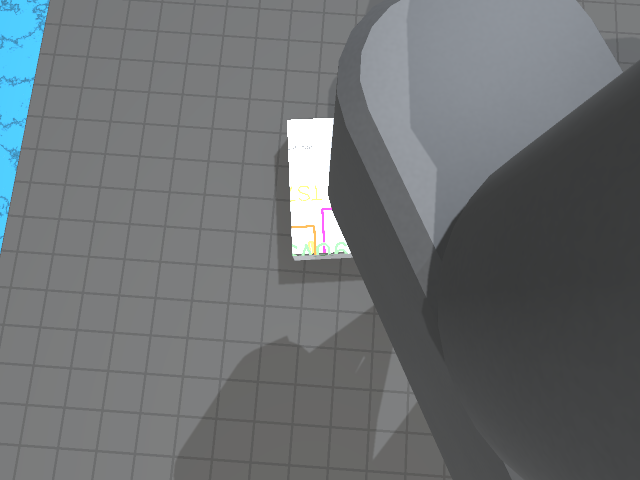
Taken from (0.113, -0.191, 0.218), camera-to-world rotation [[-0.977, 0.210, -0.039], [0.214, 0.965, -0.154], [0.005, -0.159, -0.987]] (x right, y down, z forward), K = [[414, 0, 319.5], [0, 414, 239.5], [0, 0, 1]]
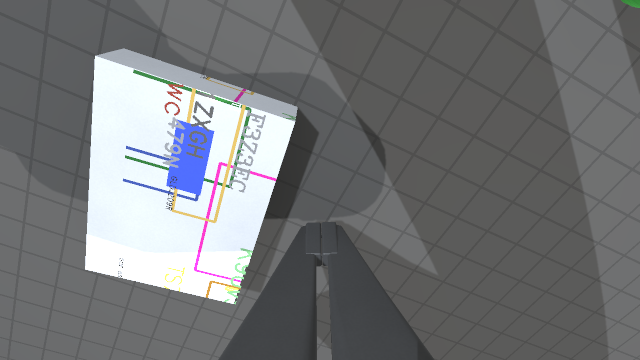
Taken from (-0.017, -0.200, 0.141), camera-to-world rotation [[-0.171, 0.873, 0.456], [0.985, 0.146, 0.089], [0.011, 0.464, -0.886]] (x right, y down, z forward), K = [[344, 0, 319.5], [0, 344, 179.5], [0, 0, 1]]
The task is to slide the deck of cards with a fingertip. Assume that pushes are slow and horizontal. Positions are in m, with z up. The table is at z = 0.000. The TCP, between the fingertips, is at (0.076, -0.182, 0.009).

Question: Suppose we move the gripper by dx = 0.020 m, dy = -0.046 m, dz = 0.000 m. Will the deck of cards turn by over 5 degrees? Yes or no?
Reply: Yes

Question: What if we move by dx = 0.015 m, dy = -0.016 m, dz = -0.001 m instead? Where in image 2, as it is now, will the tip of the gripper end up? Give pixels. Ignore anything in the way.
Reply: (283, 246)
